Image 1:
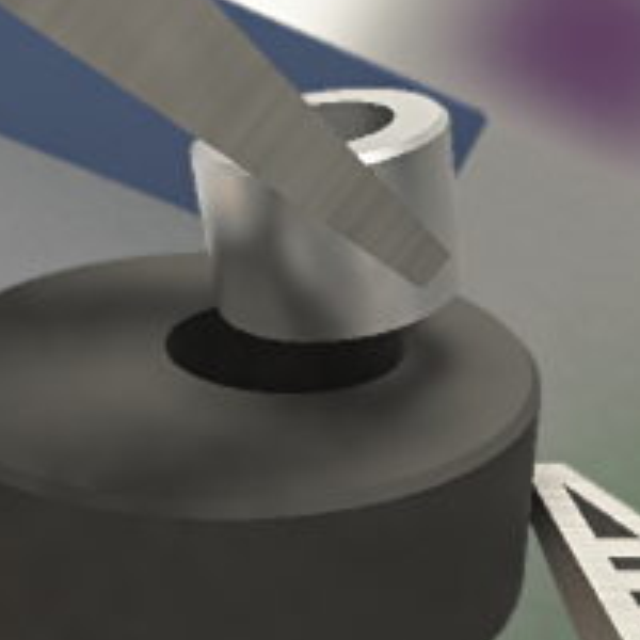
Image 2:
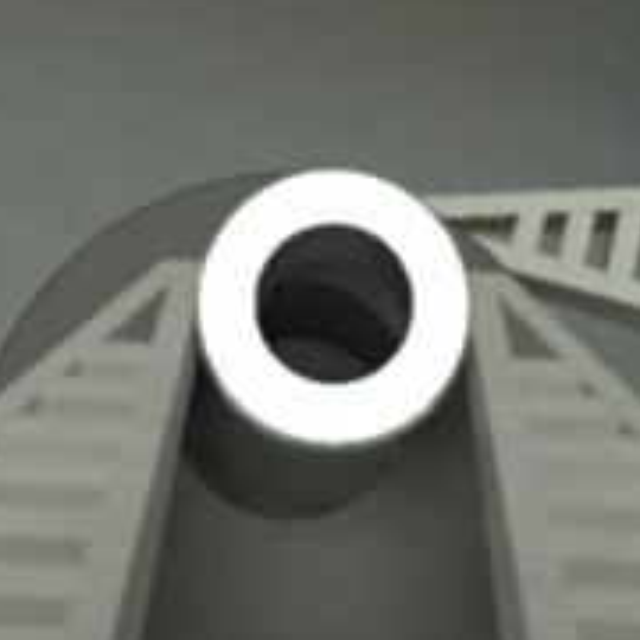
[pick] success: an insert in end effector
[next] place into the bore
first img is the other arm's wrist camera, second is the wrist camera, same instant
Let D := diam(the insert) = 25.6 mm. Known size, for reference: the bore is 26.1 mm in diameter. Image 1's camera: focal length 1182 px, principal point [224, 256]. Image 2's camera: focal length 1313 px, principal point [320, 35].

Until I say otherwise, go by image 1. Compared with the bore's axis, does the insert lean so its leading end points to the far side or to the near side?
Far side
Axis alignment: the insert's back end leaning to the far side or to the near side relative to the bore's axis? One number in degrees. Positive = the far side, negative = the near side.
-4.0
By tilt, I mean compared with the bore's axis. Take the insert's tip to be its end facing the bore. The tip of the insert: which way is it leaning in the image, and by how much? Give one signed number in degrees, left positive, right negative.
-8.7°
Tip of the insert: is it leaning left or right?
Right.
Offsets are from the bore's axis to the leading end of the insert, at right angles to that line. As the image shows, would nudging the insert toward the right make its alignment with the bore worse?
Yes
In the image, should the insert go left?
Yes
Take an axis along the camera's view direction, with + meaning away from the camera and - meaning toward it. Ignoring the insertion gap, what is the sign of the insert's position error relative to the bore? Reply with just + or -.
-
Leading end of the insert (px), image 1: [338, 284]
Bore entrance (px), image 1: [284, 342]
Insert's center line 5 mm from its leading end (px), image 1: [332, 240]
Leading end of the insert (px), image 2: [330, 332]
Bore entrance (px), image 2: [291, 393]
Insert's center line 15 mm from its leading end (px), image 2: [333, 306]
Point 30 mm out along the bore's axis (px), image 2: [286, 296]
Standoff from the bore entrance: 0.0076 m
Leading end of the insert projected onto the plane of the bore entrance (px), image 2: [330, 354]
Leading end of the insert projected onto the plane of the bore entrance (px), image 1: [336, 351]
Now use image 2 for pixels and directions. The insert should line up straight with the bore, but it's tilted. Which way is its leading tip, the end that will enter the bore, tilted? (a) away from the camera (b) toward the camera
a
